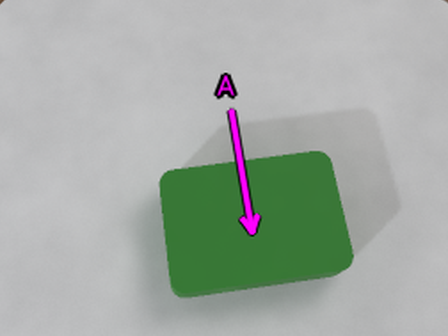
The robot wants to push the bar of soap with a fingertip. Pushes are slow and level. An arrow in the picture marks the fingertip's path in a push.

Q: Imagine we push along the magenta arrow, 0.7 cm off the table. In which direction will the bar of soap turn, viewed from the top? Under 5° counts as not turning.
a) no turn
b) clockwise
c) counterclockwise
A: a
